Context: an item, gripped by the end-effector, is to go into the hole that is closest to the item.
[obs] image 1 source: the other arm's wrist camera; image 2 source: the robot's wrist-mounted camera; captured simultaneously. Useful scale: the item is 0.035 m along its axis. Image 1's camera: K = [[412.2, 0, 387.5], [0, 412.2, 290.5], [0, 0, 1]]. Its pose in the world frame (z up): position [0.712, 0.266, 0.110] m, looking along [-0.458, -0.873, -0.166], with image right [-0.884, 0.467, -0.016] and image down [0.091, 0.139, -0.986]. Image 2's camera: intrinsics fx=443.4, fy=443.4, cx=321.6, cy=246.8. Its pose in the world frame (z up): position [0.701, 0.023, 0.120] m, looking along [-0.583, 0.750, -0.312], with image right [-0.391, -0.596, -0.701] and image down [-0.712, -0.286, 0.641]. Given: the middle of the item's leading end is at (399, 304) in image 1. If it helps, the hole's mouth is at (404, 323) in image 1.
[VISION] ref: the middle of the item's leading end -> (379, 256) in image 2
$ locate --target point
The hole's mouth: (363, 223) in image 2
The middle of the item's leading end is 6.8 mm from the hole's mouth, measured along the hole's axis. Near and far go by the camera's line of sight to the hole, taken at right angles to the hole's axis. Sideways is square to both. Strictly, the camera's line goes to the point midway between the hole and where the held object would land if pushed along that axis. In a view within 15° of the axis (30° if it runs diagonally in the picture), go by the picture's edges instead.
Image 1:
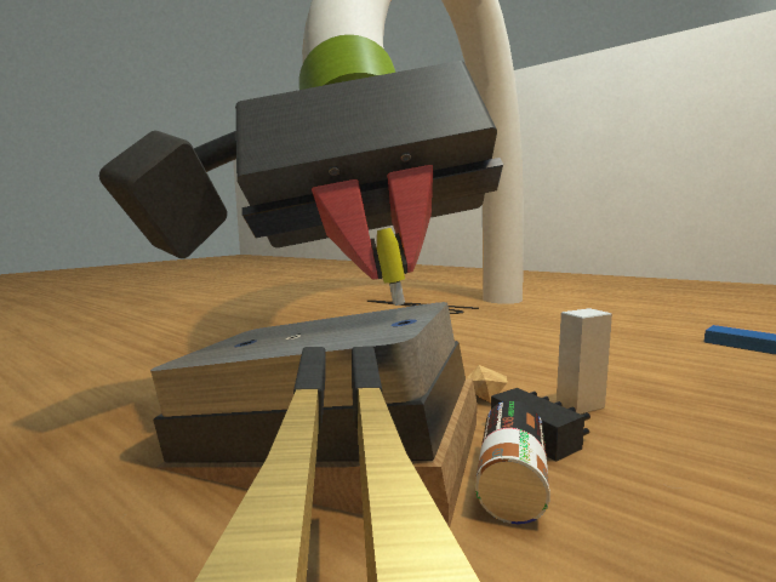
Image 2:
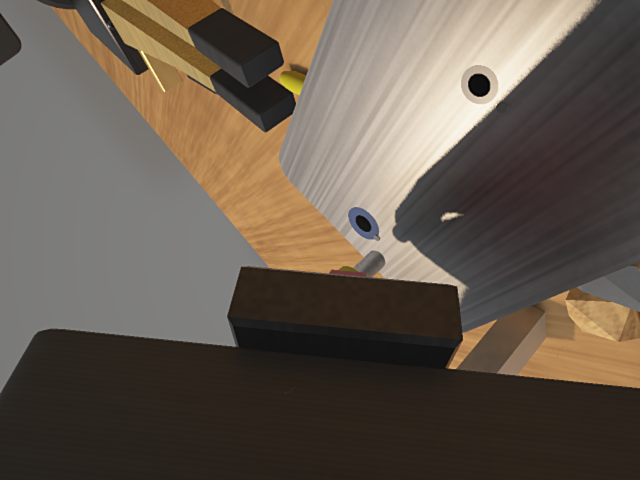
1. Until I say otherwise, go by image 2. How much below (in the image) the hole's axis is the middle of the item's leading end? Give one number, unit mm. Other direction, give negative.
9.9
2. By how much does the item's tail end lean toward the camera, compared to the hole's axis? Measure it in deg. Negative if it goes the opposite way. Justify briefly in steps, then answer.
Tip at (379, 256)
10 mm back along its center line: (356, 278)
If it were straight, that would be at (356, 278)
The difference has a component of 0.1 px toward the camera
At about 1.87 px/mm, that's 0.1 / 1.87 = 0.1 mm
Its tail end leans asin(0.1 / 10) = 1° that way, so its tip points away from the camera
=> 1
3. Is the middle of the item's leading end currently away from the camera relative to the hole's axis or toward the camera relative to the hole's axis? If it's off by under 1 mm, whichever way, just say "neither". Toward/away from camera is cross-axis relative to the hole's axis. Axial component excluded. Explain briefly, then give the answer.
Image 2: tip at (379, 256), hole at (363, 223)
Image 1: tip at (399, 304), hole at (404, 323)
Let g be the gap along the axis, d the offset away from image 2's camera, and s the offset downward in image 2
s ≈ 9.9 mm
In image 2 it looks 2.9 mm out along the axis: 0.82 g + 0.57 d - 0.03 s = 2.9
In image 1 it looks -0.4 mm across the axis (right is positive): 0.93 d + 0.36 s = -0.4
Solving: g = 6.9 mm, d = -4.3 mm
=> toward
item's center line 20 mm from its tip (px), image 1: (390, 261)
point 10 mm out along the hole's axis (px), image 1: (399, 300)
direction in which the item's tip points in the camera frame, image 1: [0.20, 0.97, 0.11]
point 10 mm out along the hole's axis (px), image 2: (341, 243)
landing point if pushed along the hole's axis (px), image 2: (393, 242)
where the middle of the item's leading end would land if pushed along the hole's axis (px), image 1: (402, 318)
